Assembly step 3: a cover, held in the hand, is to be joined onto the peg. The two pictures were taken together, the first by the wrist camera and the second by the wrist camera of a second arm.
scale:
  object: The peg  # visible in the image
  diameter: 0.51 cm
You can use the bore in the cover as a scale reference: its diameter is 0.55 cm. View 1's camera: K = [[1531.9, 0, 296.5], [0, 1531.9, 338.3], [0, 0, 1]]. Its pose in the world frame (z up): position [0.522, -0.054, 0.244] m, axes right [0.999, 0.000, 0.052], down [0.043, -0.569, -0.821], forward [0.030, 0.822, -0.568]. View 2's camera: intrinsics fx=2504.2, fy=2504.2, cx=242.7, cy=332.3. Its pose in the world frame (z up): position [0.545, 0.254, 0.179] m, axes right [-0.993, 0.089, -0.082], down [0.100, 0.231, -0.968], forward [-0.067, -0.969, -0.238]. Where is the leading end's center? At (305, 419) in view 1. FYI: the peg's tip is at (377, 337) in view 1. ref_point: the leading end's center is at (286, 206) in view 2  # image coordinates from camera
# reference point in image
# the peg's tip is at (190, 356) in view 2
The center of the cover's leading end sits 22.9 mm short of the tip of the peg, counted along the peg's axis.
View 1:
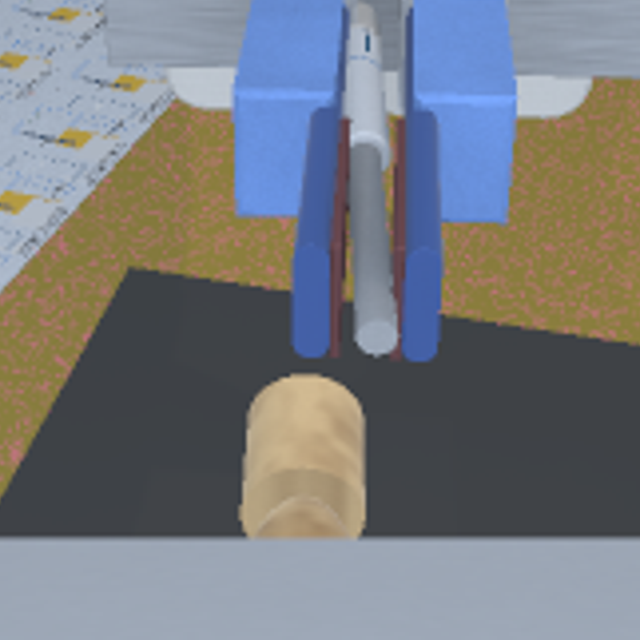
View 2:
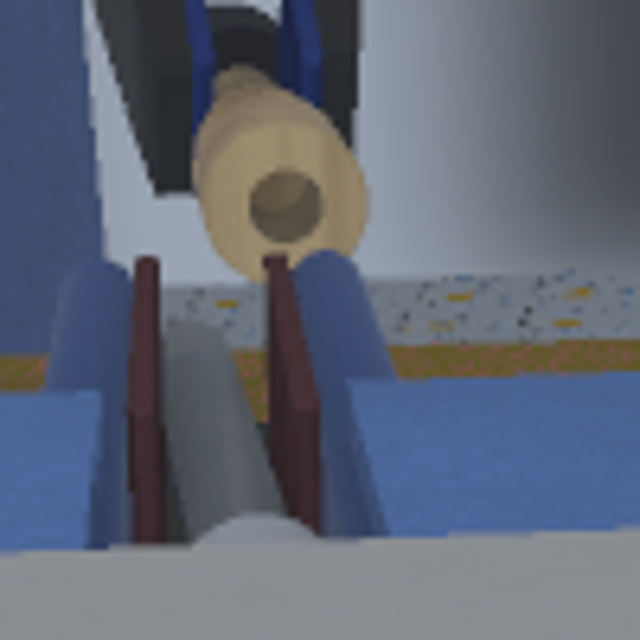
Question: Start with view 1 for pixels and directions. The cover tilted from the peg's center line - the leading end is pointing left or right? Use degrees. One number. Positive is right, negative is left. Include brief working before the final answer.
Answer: Leading end at (305, 419)
10 mm back along its center line: (304, 480)
If it were straight, that would be at (306, 480)
The difference has a component of 2.2 px left
At about 9.89 px/mm, that's 2.2 / 9.89 = 0.2 mm
Its rear end leans asin(0.2 / 10) = 1° that way, so its leading end points right
So: +1
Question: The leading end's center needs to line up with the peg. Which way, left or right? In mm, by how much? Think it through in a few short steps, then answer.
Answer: Leading end at (305, 419), peg at (377, 337)
Gap along the axis ≈ 22.9 mm
Pushed straight on, it lands at (304, 301)
Its miss has a component of 71.0 px left
Scale that way ≈ 8.36 px/mm
Offset = 71.0 / 8.36 = 8.5 mm
So: 8.5 mm right
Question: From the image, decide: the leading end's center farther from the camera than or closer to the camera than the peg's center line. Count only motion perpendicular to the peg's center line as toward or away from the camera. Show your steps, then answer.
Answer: View 1: leading end at (305, 419), peg at (377, 337)
View 2: leading end at (286, 206), peg at (190, 356)
Let g be the gap along the axis, d the offset away from view 1's camera, and s the offset to the right in view 1
s ≈ -8.5 mm
In view 1 it looks 8.1 mm out along the axis: 0.57 g + 0.82 d + 0.03 s = 8.1
In view 2 it looks 8.6 mm out along the axis: 0.25 g - 0.93 d + 0.27 s = 8.6
Solving: g = 22.7 mm, d = -5.6 mm
So: closer
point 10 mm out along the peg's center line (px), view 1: (381, 387)
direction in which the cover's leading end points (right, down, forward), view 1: [0.02, -0.57, 0.82]
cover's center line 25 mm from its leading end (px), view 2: (260, 151)
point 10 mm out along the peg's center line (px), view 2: (180, 321)
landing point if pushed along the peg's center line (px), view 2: (323, 271)
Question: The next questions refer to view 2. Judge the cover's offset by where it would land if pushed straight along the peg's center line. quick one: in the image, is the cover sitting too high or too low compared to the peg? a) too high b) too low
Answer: a
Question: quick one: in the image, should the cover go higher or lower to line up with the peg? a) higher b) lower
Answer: b
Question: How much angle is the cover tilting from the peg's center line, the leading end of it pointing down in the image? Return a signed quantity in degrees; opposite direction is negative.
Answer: 0
